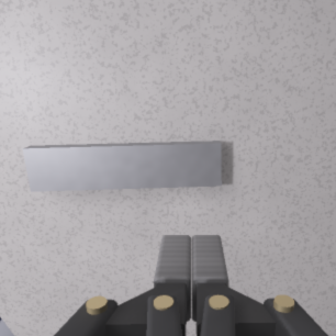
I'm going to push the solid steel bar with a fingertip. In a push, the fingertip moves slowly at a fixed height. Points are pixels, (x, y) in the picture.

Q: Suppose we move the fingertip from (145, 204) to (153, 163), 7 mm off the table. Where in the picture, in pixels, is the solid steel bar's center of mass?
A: (126, 165)

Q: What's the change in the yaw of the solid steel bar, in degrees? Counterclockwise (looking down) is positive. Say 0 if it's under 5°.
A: 18
